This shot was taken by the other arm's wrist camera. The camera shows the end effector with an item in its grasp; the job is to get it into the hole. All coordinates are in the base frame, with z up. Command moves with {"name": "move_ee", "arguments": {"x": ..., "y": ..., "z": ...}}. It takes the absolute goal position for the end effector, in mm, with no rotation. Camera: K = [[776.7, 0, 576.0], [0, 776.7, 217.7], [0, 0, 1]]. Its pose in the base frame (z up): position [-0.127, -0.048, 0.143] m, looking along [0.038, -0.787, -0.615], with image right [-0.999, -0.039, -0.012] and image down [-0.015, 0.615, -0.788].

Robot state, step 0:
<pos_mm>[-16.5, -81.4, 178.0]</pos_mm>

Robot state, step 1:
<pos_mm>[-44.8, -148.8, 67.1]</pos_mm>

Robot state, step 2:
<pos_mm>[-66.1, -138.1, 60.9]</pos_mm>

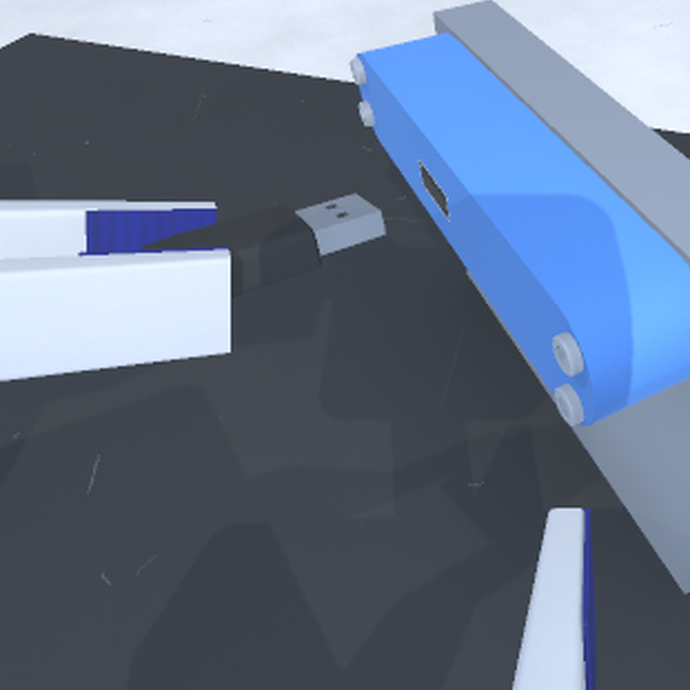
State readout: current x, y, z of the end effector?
[-66.1, -138.1, 60.9]
